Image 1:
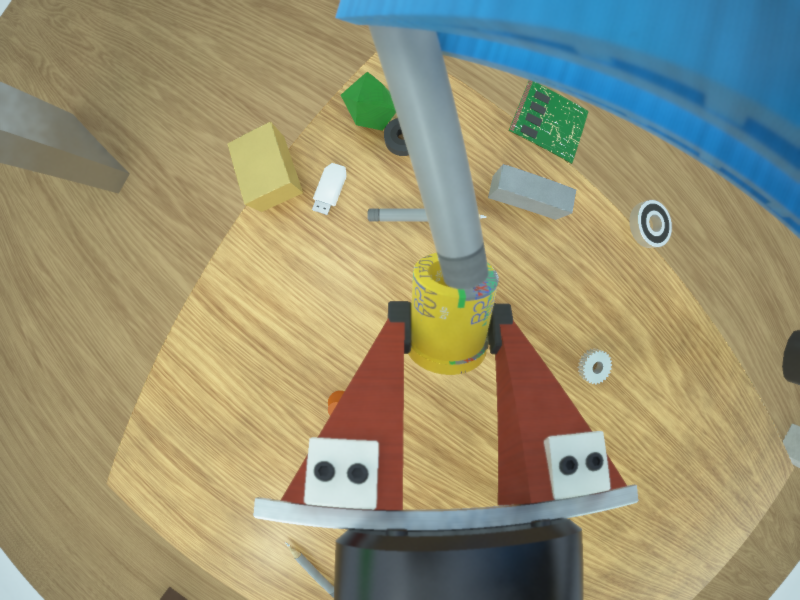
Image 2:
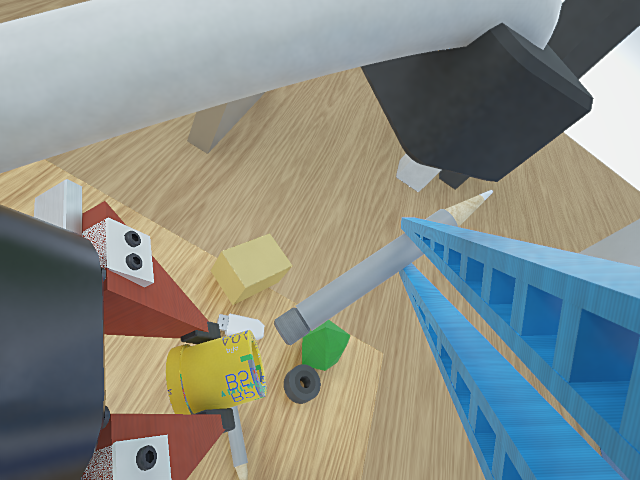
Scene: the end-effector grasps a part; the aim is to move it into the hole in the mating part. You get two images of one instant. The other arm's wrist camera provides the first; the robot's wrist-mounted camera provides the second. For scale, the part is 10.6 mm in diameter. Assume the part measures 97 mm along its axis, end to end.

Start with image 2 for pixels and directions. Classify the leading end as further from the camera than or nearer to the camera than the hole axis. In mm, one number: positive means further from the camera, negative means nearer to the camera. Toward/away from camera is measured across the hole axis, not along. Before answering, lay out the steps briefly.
Image 2: leading end at [280, 334], hole at [257, 362]
Image 1: leading end at [466, 277], hole at [456, 271]
Let g be the gap along the axis, d the offset away from image 2's camera, and s the offset downward in image 2
s ≈ -7.6 mm
In image 2 it looks 9.6 mm out along the axis: 0.99 g + 0.14 d = 9.6
In image 1 it looks 2.6 mm across the axis (right is positive): -0.42 d + 0.91 s = 2.6
Solving: g = 12.9 mm, d = -22.7 mm
Answer: -22.7

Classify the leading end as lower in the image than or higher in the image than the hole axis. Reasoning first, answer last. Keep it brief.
Leading end at [280, 334], hole at [257, 362]
Gap along the axis ≈ 13.0 mm
Pushed straight in, it lands at [243, 344]
Its miss has a component of 20.9 px toward the top of the picture
Scale that way ≈ 2.75 px/mm
Offset = 20.9 / 2.75 = 7.6 mm
Answer: Higher

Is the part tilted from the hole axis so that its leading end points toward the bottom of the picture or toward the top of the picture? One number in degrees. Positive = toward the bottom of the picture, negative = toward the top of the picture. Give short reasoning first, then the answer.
Leading end at [280, 334]
50 mm back along its center line: [394, 256]
If it were straight, that would be at [414, 294]
The difference has a component of 42.1 px toward the top of the picture
At about 2.75 px/mm, that's 42.1 / 2.75 = 15.3 mm
Its back end leans asin(15.3 / 50) = 18° that way, so its leading end points toward the bottom of the picture
Answer: 18
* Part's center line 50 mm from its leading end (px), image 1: [410, 55]
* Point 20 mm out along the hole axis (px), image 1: [463, 211]
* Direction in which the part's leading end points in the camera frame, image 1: [0.28, 0.73, 0.63]
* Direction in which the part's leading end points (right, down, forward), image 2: [-0.83, 0.54, -0.15]
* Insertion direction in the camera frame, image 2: [-0.96, 0.26, -0.09]
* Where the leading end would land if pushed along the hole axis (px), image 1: [459, 320]

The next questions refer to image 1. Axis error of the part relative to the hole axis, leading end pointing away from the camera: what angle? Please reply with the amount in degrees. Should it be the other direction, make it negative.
8

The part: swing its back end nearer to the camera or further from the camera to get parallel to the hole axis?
Further
